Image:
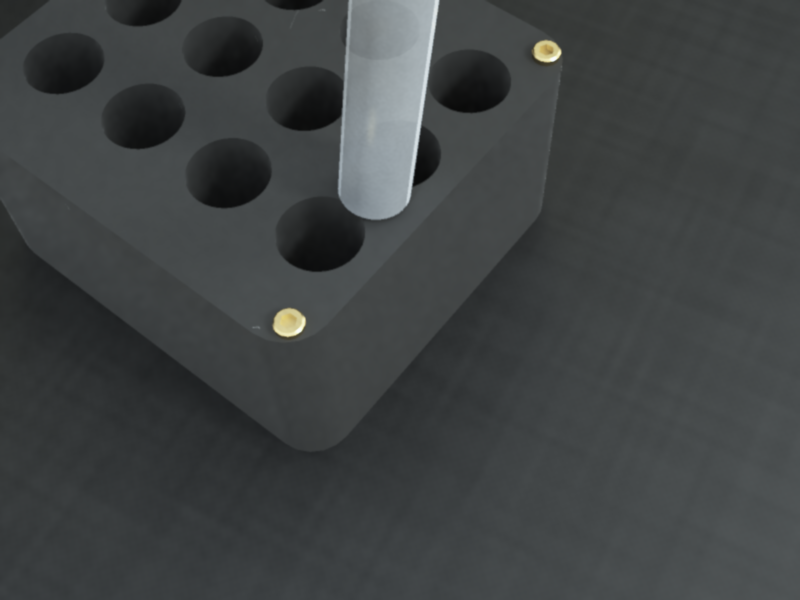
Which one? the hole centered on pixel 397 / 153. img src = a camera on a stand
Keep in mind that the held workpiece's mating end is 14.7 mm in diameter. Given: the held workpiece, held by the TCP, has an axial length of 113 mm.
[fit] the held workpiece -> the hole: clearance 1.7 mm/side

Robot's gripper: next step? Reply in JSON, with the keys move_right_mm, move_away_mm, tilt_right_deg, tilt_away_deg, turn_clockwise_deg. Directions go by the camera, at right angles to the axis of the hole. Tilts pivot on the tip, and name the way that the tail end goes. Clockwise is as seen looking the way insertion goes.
{"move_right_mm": 5.3, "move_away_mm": 10.3, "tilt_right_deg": -6, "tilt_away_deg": -2, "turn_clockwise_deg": 0}
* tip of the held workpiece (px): x=374, y=193
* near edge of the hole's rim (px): x=400, y=189
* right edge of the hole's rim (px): x=441, y=151
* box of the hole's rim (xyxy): [354, 120, 441, 189]
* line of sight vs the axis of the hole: 38°
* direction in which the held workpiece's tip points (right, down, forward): [-0.08, 0.54, 0.84]

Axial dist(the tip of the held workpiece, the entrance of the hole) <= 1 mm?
yes
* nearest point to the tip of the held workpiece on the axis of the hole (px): x=397, y=151
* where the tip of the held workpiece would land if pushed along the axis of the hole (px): x=374, y=195
